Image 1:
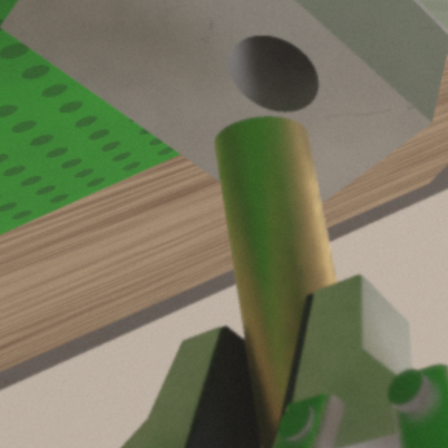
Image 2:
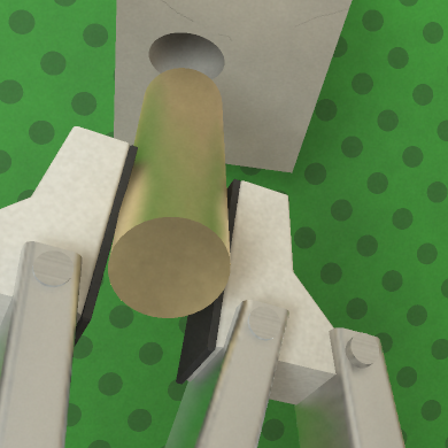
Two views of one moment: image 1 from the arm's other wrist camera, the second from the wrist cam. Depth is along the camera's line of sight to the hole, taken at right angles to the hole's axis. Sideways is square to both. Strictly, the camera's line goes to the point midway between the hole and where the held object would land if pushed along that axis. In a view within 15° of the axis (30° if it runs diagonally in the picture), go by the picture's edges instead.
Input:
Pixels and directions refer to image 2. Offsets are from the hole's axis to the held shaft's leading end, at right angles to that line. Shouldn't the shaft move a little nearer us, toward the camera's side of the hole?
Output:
No
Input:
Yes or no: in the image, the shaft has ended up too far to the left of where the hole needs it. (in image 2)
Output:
No
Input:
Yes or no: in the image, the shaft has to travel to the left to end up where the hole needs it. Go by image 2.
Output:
Yes
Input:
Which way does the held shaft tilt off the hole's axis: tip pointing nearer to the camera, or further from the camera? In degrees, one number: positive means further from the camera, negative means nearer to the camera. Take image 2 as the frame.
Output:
30
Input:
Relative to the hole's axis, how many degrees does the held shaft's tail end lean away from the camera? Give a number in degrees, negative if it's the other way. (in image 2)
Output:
-30
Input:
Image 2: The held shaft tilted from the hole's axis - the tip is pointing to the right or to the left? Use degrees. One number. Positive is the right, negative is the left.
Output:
-2
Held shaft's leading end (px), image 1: x=262, y=140
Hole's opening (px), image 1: x=274, y=75
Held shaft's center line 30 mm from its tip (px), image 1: x=292, y=315
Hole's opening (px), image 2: x=186, y=59
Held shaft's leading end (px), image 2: x=183, y=104
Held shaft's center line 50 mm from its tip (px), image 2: x=172, y=238
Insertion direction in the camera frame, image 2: [-0.02, -0.79, 0.61]
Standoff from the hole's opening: 14.3 mm
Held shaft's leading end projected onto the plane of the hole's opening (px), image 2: x=192, y=50
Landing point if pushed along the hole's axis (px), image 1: x=284, y=88
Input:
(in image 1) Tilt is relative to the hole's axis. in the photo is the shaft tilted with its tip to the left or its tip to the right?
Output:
left
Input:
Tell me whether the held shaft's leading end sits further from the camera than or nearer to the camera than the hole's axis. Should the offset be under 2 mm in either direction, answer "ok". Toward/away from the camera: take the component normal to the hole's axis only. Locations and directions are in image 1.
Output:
ok
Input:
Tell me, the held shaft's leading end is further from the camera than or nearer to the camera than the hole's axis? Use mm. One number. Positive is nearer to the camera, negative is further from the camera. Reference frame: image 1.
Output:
-1.6
